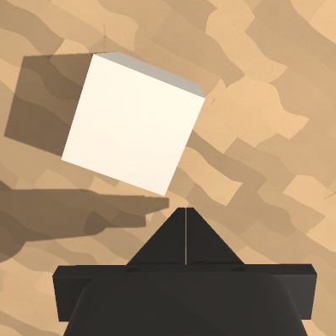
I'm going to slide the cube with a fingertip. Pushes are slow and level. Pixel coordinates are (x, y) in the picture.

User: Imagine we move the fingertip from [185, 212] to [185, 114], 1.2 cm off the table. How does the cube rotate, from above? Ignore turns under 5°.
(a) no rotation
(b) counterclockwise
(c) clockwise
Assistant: b
